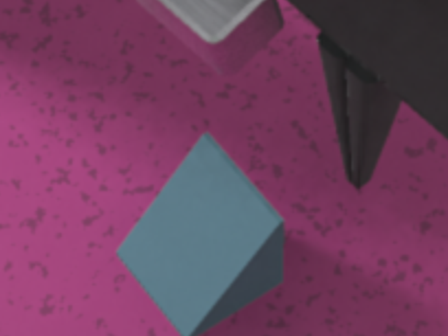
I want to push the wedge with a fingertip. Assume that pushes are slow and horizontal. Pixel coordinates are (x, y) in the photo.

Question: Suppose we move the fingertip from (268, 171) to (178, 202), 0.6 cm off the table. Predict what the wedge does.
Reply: It slides, and turns counterclockwise by about 35° (seen from above).

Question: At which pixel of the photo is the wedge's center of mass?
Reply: (212, 239)
